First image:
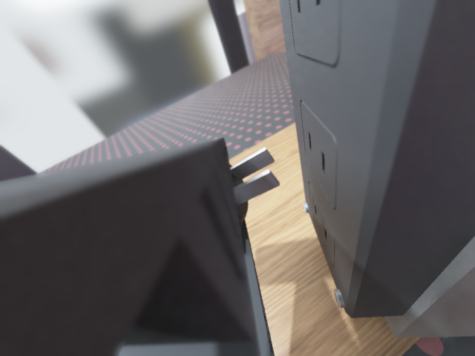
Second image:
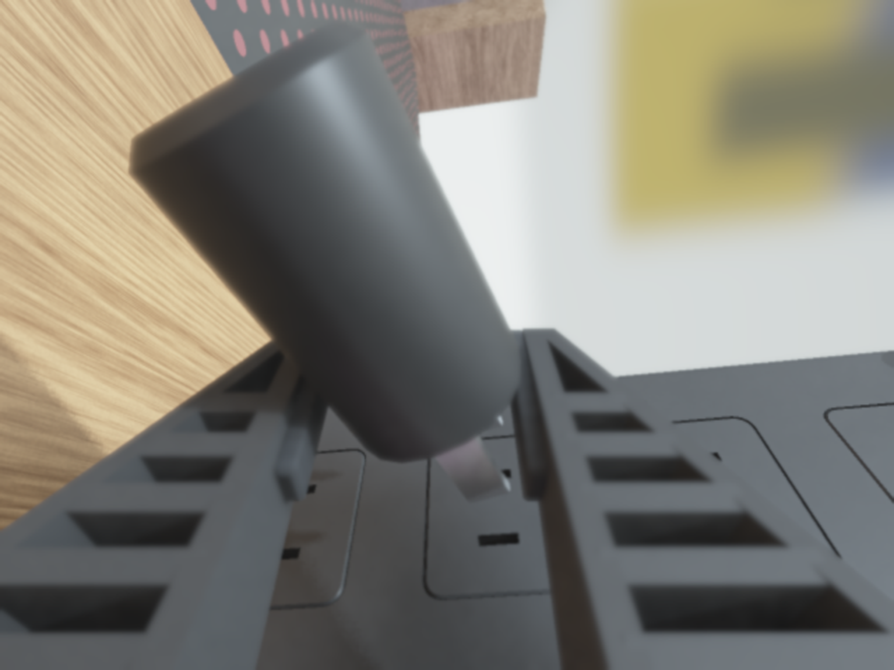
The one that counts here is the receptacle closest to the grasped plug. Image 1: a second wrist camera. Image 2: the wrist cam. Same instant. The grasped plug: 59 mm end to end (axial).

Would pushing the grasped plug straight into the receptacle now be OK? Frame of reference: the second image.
No. Swing the grasped plug's tail end 18° right, pivoting on its tip. Shift the grasped plug 1 mm to the far side. Then slide it straight in.
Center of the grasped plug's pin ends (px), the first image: (272, 164)
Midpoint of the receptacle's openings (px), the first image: (316, 151)
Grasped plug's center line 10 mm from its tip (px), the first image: (247, 178)
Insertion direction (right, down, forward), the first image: [0.95, -0.23, -0.22]
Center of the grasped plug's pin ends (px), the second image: (487, 460)
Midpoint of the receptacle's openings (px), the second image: (495, 505)
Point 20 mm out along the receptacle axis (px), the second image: (486, 428)
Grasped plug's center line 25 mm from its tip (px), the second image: (413, 345)
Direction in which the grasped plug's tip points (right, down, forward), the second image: [0.43, 0.73, 0.54]
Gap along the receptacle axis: 14 mm
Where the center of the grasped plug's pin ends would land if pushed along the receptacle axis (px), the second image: (493, 510)
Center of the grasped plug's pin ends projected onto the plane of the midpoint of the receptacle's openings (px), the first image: (317, 153)
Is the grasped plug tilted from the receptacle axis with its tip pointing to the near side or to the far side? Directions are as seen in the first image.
Near side
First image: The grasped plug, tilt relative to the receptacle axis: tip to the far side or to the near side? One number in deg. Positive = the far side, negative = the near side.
-11
